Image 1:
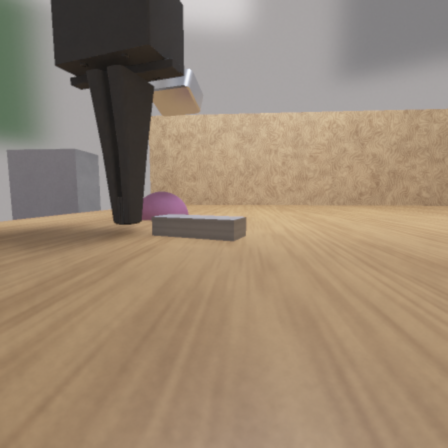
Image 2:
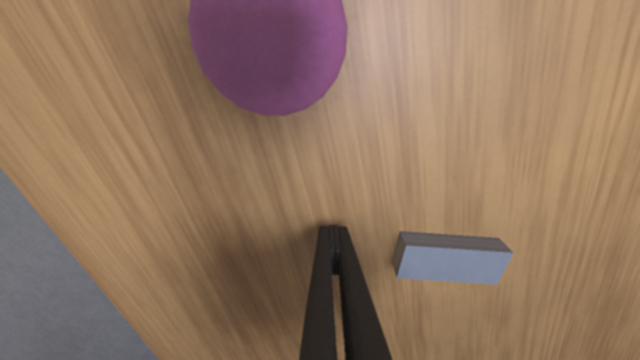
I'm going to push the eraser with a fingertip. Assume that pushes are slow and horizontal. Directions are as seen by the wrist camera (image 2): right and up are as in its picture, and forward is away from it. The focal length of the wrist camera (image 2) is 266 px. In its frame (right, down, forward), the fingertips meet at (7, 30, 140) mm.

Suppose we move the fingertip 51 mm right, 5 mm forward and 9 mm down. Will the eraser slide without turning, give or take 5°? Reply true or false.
true

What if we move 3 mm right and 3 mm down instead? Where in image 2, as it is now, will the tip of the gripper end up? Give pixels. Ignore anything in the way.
(337, 241)
